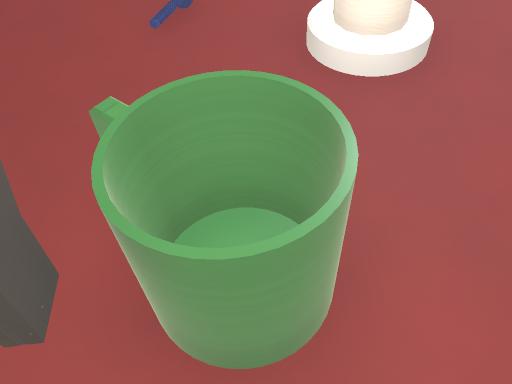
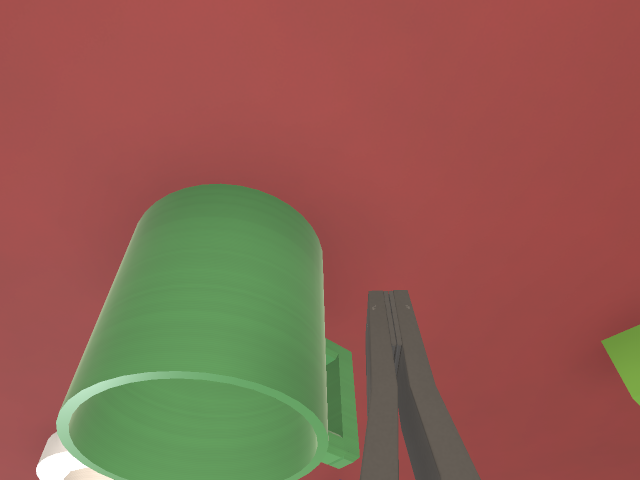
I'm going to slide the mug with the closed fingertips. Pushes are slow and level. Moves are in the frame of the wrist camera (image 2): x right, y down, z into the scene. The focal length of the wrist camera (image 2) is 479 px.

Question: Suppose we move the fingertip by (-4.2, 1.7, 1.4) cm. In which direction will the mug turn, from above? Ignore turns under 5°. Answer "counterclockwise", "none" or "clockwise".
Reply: counterclockwise

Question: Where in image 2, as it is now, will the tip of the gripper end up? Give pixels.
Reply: (248, 360)

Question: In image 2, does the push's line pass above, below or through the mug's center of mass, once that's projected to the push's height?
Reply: Above it
